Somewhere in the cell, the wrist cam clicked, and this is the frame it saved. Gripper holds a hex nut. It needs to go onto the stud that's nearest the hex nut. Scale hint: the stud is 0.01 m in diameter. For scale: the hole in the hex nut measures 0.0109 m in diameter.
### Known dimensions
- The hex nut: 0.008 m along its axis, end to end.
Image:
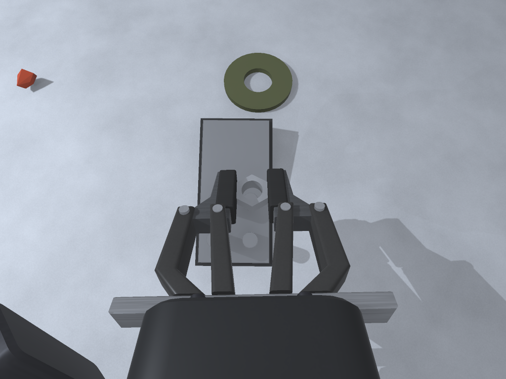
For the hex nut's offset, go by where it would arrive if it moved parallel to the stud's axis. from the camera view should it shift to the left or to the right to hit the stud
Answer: to the left
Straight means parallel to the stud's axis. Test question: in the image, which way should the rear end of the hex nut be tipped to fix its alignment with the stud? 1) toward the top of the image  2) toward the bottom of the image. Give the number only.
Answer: 2
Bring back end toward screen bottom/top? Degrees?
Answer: Toward screen bottom, 18°
